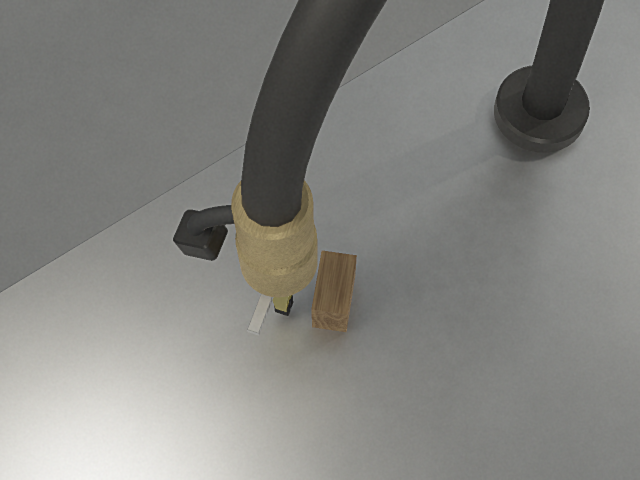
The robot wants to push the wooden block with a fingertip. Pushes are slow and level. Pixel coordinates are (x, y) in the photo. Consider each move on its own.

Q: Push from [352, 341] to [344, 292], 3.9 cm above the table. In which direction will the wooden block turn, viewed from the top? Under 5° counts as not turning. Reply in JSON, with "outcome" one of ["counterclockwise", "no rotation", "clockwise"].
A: {"outcome": "counterclockwise"}

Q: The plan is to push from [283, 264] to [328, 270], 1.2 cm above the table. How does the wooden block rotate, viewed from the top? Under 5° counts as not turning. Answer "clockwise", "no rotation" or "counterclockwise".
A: clockwise

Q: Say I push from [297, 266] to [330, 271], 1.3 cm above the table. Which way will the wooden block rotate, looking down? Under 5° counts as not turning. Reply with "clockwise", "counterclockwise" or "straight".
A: clockwise

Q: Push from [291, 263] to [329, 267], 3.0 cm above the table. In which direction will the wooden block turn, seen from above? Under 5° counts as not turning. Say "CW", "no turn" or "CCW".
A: CW

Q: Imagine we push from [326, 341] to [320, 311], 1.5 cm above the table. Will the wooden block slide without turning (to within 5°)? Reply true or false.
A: false

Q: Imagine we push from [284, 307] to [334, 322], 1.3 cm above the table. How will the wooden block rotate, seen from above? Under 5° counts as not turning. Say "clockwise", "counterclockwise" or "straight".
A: counterclockwise

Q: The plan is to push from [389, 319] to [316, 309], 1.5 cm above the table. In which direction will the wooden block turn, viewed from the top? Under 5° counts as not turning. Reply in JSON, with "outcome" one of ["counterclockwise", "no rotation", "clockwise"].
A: {"outcome": "clockwise"}

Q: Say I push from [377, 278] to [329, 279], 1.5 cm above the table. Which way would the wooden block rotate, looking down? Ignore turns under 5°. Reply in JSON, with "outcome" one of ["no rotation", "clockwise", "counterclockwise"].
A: {"outcome": "counterclockwise"}

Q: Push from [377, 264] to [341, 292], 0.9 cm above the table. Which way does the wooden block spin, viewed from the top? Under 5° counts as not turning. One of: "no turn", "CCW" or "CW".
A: CCW

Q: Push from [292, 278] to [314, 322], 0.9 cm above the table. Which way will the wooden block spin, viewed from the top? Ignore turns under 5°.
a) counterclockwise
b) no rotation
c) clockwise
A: a

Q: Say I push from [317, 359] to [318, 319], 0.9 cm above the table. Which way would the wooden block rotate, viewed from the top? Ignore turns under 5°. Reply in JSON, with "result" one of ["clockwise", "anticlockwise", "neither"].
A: {"result": "clockwise"}
